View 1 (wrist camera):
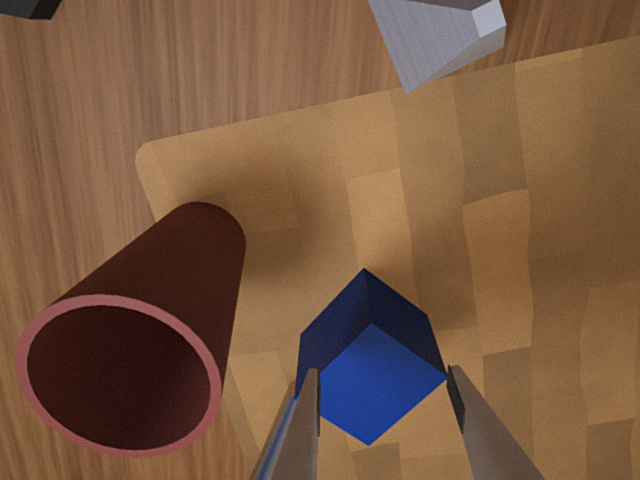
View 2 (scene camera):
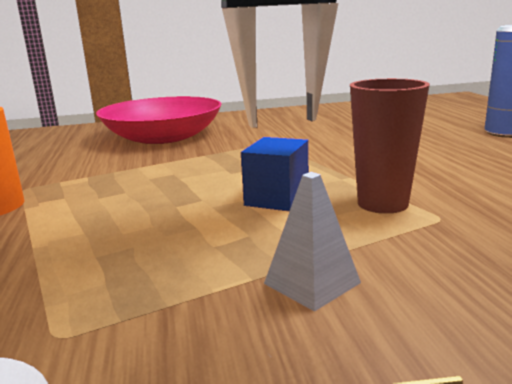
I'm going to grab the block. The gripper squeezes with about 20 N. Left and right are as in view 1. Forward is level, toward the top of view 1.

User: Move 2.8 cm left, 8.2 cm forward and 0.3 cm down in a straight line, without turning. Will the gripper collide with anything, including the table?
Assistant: No.
